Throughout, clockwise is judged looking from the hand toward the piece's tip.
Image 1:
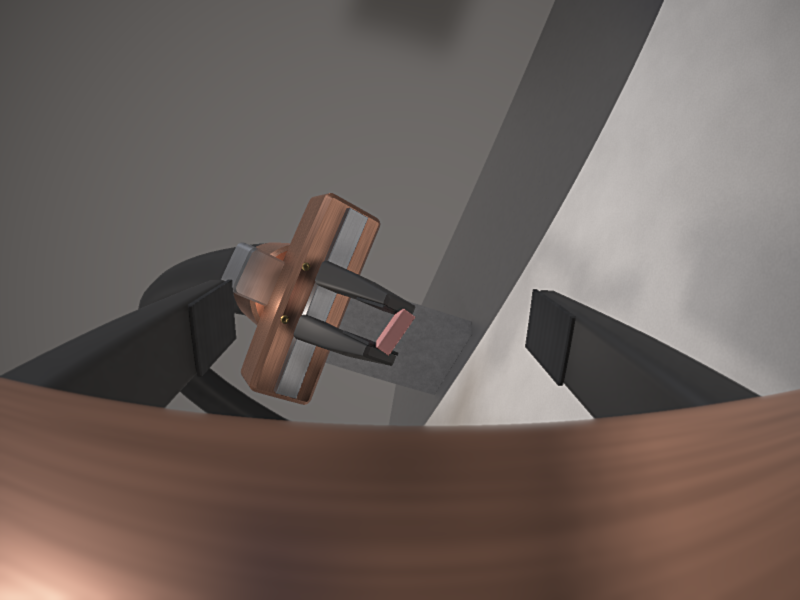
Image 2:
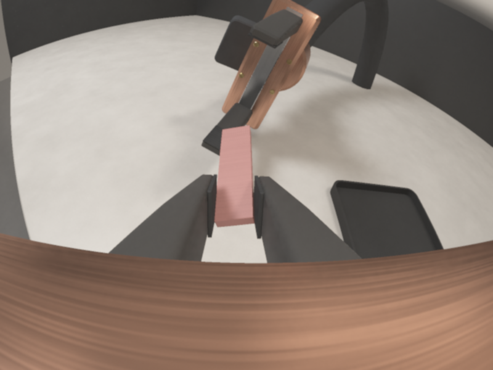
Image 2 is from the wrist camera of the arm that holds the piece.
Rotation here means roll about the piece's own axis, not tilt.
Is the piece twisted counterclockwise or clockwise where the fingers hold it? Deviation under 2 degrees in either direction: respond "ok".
Counterclockwise

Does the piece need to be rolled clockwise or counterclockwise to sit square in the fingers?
Clockwise
